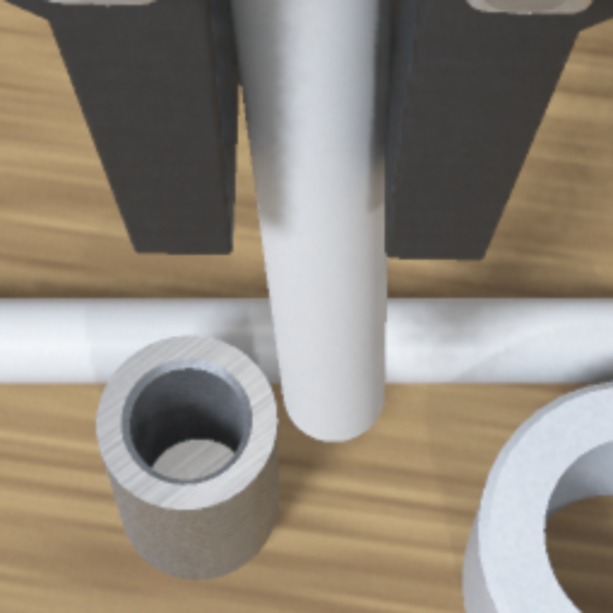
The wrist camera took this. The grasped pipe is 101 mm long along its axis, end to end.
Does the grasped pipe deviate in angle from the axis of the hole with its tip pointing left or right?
Right
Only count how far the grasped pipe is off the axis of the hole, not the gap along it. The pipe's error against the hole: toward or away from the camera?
Toward
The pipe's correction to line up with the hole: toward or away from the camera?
Away
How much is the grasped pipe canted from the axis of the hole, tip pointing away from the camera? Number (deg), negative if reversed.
1
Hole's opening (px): (186, 420)
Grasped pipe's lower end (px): (334, 392)
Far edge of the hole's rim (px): (185, 365)
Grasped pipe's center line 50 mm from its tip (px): (323, 202)
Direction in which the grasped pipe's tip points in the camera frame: [0.03, 0.48, 0.88]
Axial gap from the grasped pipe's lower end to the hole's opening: 10.1 mm
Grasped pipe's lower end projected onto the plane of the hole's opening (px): (332, 422)
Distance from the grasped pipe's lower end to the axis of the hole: 16.7 mm
